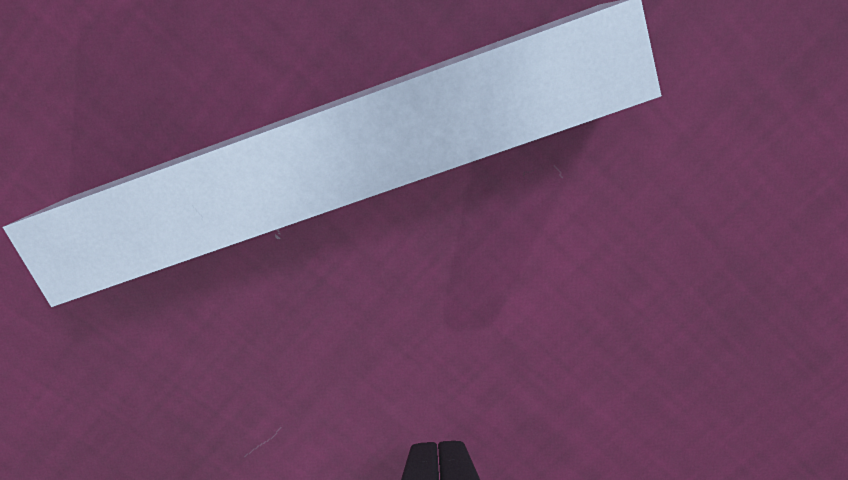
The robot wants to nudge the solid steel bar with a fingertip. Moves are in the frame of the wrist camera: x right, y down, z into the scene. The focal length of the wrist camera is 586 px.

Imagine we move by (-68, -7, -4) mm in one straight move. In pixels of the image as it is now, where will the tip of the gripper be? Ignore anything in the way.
(128, 426)

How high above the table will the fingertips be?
16 mm

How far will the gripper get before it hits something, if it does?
All the way

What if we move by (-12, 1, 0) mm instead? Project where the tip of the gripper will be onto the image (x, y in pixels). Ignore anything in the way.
(386, 457)

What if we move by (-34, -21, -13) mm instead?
(271, 373)
